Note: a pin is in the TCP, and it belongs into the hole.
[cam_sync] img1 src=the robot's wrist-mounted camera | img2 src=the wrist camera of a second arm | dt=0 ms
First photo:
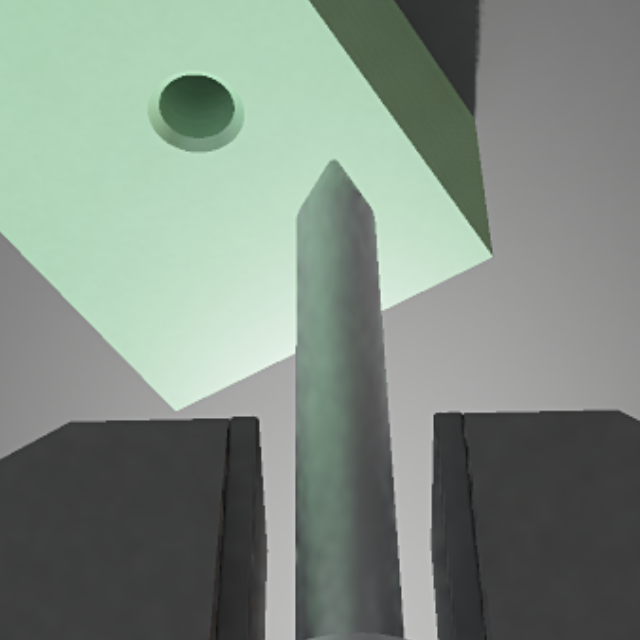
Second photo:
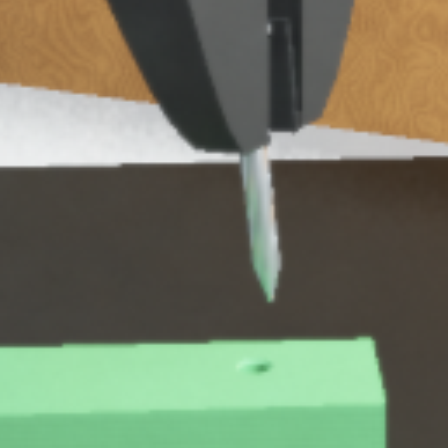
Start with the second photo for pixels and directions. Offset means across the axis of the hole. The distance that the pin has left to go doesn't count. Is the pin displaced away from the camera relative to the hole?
Yes
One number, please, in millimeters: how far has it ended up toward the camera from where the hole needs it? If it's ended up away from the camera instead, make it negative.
-9.8 mm
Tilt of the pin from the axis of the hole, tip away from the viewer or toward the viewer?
toward
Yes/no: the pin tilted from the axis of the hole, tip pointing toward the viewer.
yes
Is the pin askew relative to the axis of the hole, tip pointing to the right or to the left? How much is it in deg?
right, 4°
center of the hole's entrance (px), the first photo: (196, 112)
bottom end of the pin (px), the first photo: (333, 164)
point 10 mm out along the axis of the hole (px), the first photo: (189, 190)
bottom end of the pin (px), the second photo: (270, 301)
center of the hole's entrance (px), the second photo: (254, 365)
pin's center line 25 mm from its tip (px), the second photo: (256, 177)
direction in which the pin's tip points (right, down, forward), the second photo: [0.04, 0.89, 0.45]
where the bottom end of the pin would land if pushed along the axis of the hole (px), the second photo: (272, 346)
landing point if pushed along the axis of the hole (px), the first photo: (332, 90)
